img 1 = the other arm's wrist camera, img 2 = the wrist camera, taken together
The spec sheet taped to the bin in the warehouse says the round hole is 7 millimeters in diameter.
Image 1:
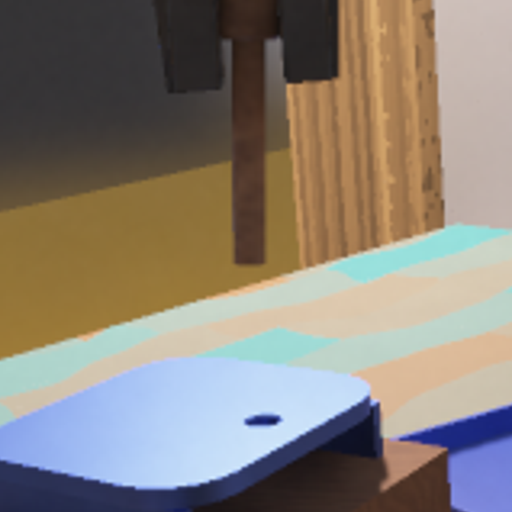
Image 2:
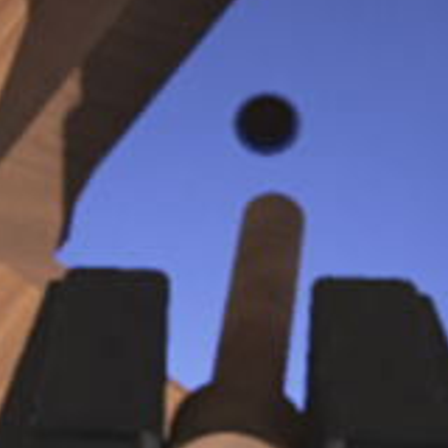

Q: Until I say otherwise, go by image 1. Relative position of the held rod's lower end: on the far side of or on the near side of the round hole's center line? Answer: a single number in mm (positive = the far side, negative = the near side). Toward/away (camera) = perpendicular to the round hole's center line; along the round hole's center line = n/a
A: 0.0
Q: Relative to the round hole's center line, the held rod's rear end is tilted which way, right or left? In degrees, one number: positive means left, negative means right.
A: -5
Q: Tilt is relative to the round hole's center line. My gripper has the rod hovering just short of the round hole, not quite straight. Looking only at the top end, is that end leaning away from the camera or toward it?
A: Away from the camera.
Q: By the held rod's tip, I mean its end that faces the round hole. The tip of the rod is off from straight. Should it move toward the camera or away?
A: away
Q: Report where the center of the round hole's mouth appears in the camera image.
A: [263, 420]
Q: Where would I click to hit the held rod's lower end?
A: [249, 263]
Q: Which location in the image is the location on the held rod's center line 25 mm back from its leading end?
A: [249, 139]
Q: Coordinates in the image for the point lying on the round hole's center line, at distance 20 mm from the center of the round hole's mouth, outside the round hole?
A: [255, 328]
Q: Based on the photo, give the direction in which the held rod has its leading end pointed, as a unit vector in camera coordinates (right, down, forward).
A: [0.00, 0.98, 0.19]
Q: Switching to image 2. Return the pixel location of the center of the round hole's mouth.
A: [267, 123]
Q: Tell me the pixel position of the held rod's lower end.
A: [273, 221]
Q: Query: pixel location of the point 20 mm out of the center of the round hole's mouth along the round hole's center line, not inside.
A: [270, 178]
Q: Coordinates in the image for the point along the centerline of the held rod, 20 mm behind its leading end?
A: [259, 306]
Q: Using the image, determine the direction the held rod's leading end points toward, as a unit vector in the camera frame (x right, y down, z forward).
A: [0.11, -0.41, 0.91]
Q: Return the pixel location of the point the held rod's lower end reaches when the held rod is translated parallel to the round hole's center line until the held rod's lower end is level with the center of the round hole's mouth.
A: [267, 123]
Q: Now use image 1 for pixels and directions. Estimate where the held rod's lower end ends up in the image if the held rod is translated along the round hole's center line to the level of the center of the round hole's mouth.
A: [263, 420]
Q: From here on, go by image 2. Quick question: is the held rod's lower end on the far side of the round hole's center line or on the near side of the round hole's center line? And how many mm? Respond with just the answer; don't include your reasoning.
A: 0.0 mm
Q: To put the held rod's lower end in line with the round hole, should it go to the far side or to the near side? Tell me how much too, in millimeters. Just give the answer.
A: 0.0 mm
